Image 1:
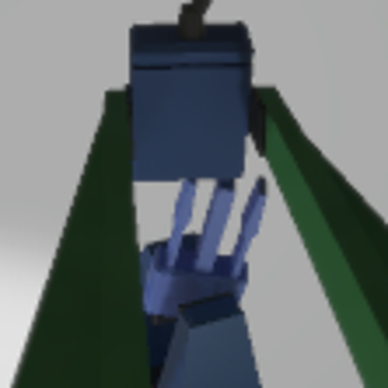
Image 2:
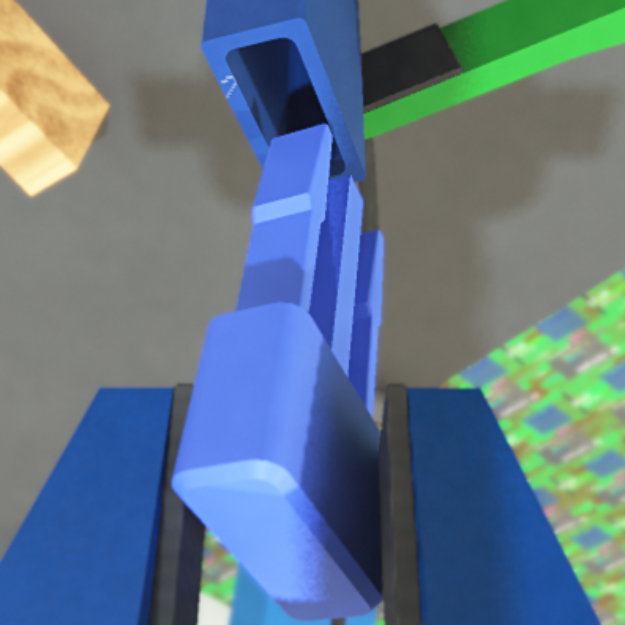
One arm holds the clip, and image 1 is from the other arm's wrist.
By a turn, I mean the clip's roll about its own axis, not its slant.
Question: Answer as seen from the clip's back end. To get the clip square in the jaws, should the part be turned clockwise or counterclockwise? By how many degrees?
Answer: 23° clockwise

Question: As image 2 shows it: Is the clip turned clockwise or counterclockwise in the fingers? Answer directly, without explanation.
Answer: Counterclockwise

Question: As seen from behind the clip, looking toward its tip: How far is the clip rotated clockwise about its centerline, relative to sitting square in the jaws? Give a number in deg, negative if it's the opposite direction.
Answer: -23
